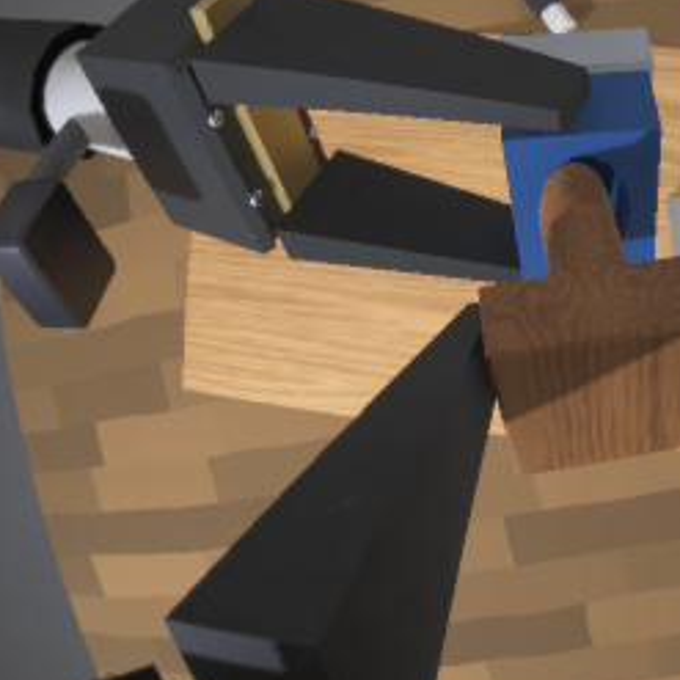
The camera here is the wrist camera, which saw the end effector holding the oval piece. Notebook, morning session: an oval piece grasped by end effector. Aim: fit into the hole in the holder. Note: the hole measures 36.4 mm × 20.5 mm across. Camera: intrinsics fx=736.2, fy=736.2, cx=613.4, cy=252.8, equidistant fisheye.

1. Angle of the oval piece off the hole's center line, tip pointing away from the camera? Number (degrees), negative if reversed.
3
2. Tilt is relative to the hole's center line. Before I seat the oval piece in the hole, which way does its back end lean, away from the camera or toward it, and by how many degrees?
Toward the camera, by 3 degrees.
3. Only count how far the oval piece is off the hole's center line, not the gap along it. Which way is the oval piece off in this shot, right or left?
It's off to the left.
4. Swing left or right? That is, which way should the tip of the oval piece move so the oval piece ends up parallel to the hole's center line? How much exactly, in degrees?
Right, 6°
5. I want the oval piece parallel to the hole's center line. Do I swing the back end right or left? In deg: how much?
Left, 6°
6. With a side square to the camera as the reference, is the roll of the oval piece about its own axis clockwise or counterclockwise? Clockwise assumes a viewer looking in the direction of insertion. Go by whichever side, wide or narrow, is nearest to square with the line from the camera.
Clockwise
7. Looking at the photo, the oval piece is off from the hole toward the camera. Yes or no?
Yes
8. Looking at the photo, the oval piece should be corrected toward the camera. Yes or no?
No
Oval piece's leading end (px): (574,215)
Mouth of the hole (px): (585,212)
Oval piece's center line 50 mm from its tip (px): (615,385)
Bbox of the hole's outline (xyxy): [544, 160, 626, 258]
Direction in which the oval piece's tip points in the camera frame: [-0.20, -0.72, 0.67]
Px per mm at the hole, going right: 4.0
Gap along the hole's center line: 0.0033 m
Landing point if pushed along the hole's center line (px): (573,205)
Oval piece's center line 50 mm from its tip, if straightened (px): (590,396)
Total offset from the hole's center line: 0.0041 m
